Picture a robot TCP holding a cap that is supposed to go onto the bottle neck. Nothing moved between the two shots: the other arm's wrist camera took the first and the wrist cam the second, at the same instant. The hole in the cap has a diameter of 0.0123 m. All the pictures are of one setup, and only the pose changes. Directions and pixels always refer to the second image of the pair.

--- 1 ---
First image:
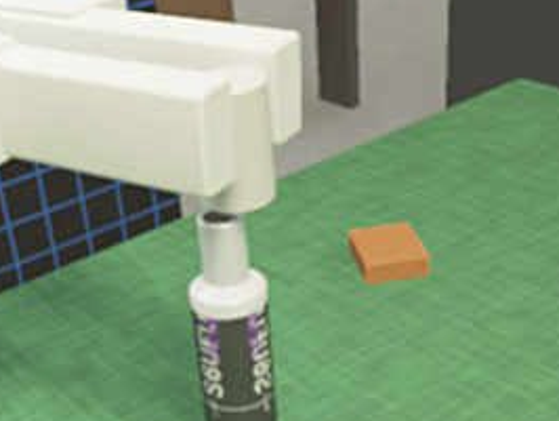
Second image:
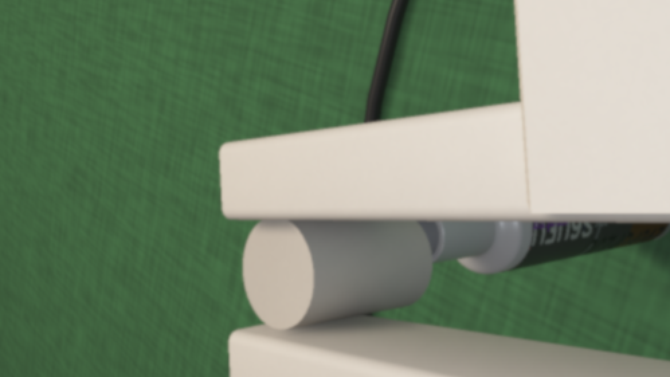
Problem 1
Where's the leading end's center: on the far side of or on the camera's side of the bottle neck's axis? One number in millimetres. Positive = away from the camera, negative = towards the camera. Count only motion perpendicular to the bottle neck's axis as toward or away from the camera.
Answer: +3.2
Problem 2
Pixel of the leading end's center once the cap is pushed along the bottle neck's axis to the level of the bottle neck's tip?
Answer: (408, 256)
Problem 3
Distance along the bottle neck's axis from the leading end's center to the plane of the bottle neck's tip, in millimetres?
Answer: 3.4 mm

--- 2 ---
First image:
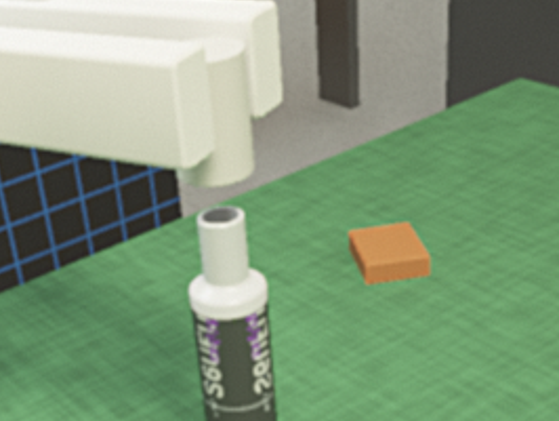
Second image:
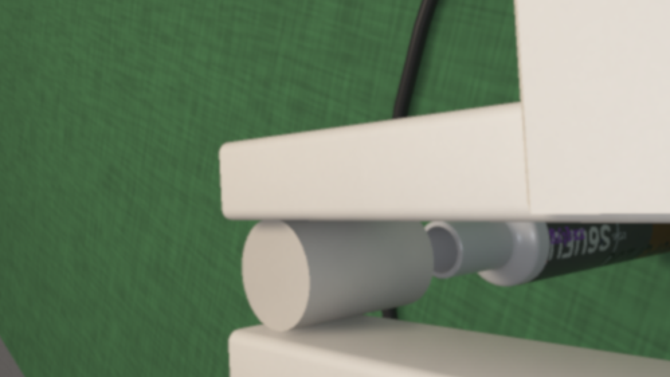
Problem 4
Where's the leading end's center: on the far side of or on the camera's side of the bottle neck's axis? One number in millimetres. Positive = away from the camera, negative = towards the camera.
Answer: 0.0
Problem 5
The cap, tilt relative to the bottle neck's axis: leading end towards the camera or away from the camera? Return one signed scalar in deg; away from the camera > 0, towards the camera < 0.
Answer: 0
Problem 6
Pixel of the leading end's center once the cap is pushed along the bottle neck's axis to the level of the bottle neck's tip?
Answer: (439, 249)
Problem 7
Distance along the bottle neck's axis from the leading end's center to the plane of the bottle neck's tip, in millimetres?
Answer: 10.6 mm

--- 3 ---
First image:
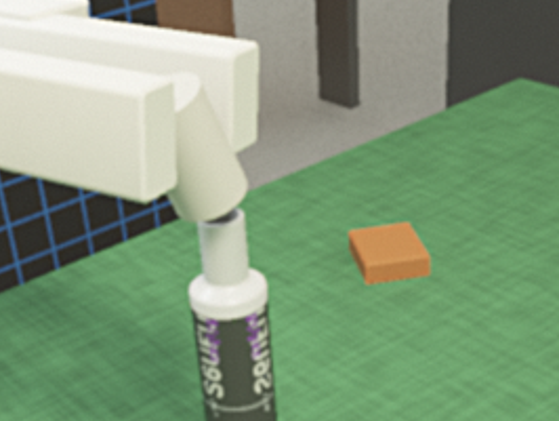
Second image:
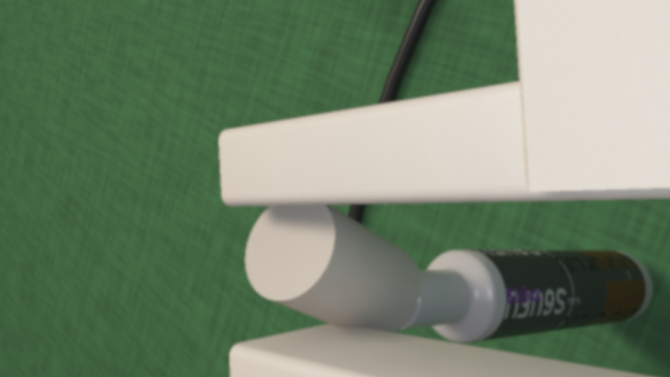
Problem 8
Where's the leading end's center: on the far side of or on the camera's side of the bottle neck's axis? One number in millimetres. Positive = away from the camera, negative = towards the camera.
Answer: -0.6
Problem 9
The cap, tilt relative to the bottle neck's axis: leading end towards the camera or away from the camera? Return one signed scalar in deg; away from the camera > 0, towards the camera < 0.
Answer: +12
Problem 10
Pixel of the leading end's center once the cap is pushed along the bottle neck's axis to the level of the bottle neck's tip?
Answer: (398, 289)
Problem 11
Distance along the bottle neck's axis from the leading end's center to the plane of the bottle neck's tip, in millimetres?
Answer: 5.2 mm
